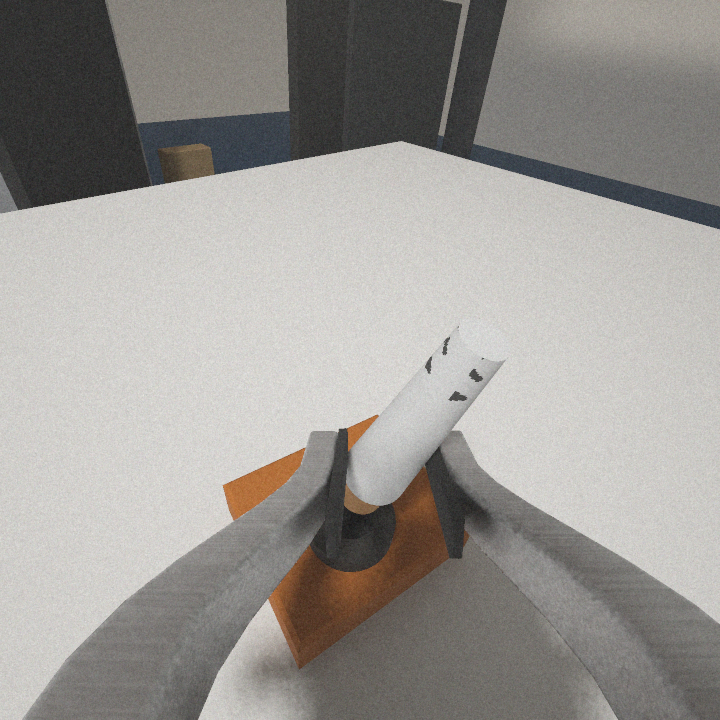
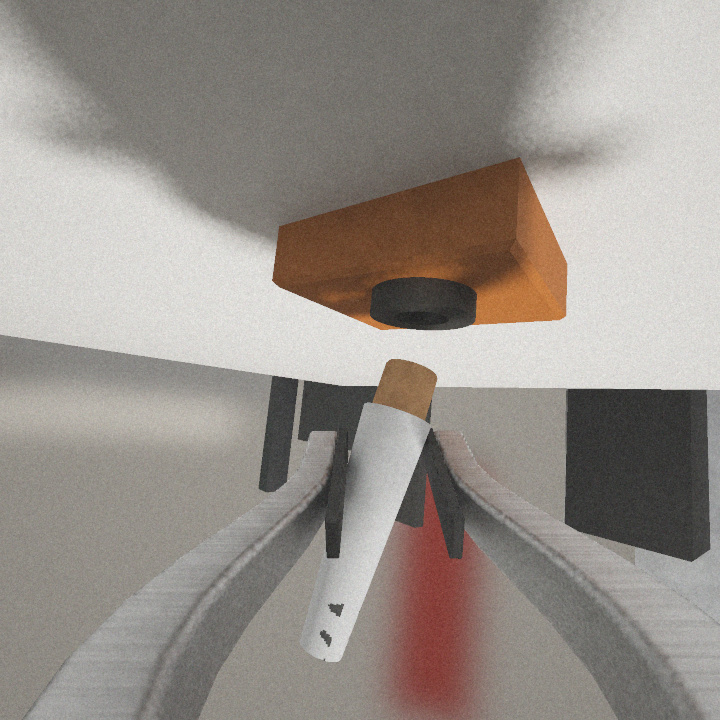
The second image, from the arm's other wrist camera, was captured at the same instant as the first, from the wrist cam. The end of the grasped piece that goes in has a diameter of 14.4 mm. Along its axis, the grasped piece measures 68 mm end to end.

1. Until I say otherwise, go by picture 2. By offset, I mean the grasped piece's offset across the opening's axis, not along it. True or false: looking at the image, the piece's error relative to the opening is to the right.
False

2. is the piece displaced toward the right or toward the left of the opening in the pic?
toward the left

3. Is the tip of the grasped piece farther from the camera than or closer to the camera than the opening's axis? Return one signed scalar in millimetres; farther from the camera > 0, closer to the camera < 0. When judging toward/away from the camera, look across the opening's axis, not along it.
0

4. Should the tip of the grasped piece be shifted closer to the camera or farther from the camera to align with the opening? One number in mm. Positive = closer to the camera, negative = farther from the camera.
0

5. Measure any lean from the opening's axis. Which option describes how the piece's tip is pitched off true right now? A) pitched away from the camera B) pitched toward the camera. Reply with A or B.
A

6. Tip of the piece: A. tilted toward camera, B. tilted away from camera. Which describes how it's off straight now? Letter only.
B
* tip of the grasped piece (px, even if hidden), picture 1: (359, 490)
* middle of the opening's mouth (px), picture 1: (351, 516)
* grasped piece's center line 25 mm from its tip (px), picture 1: (391, 452)
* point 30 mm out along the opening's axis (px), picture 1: (359, 459)
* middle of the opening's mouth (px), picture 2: (421, 318)
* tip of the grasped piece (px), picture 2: (412, 369)
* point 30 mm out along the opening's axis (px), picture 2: (413, 430)
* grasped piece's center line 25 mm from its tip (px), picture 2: (382, 460)
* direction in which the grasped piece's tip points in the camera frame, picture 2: [0.33, -0.90, 0.27]
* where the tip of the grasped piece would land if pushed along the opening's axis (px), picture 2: (415, 318)
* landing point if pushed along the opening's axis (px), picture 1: (356, 514)

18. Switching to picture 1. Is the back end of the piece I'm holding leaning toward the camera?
Yes.

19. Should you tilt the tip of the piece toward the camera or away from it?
toward
